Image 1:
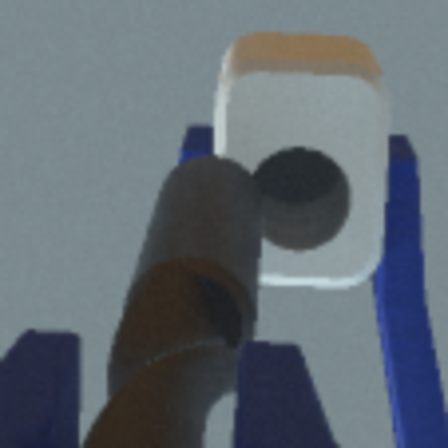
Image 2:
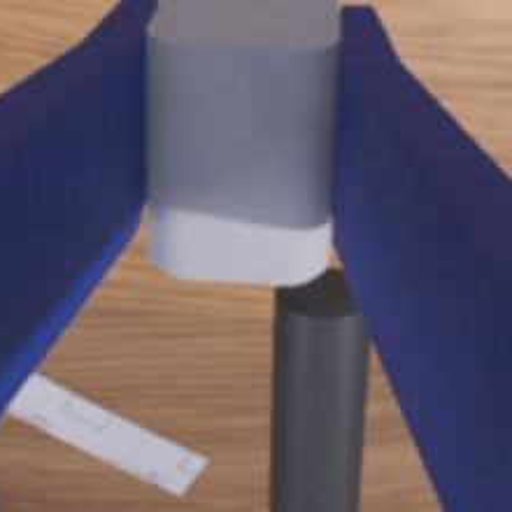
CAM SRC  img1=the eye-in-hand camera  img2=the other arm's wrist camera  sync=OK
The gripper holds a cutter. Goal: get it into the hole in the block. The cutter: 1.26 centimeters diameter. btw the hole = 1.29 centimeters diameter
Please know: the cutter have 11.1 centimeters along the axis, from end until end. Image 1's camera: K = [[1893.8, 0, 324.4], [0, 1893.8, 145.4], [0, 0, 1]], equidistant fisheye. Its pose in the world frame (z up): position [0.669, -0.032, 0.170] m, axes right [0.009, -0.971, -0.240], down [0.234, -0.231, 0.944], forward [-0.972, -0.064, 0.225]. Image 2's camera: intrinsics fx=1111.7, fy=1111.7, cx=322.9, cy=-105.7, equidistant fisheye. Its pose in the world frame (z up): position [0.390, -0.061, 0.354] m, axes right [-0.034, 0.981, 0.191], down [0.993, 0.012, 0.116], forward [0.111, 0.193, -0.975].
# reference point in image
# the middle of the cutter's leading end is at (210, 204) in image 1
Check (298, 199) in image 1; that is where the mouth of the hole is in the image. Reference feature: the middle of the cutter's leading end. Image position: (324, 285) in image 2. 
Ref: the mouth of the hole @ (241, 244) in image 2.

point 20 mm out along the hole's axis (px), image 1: (300, 235)
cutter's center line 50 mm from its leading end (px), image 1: (188, 325)
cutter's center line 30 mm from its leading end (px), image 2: (315, 470)
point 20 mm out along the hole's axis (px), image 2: (238, 376)
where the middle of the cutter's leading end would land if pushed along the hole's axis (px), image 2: (326, 248)
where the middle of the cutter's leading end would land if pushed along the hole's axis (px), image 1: (212, 196)
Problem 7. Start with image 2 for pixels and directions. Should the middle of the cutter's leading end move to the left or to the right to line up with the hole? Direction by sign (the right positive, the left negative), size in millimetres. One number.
-10.5
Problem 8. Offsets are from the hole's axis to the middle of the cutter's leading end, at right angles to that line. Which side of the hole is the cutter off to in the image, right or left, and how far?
Right, 10.5 mm
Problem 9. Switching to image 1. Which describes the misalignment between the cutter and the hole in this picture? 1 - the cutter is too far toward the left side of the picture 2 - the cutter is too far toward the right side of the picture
1
